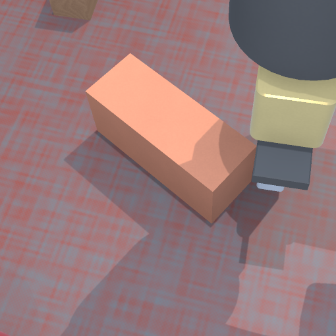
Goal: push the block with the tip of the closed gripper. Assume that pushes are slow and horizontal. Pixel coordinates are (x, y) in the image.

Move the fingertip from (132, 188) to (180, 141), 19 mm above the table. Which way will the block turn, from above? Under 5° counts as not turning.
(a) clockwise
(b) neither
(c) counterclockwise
c
